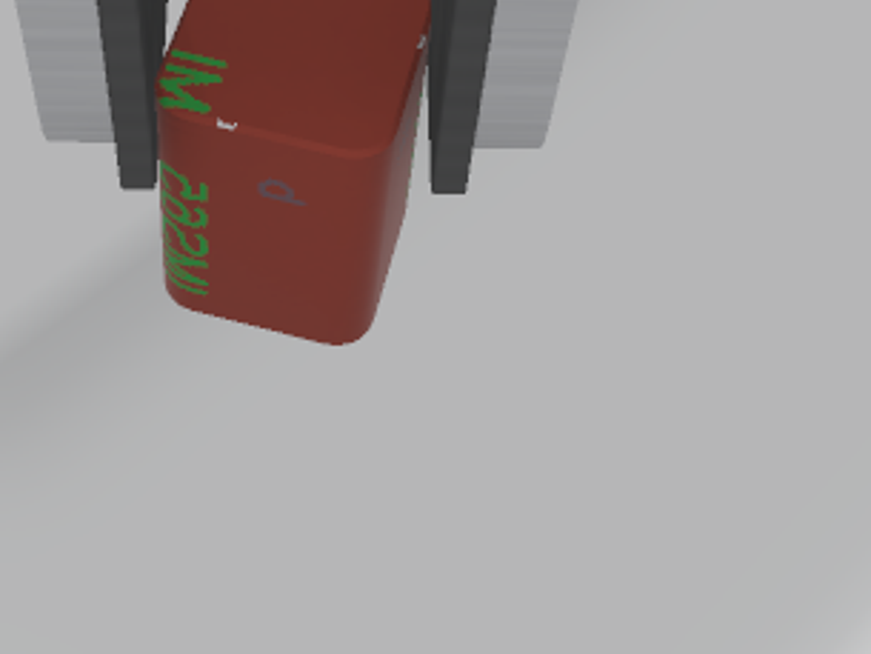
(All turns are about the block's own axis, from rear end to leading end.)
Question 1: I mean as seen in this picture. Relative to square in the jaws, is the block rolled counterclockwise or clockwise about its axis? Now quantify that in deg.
clockwise, 15°

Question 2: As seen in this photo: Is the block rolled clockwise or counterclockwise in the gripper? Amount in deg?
clockwise, 15°
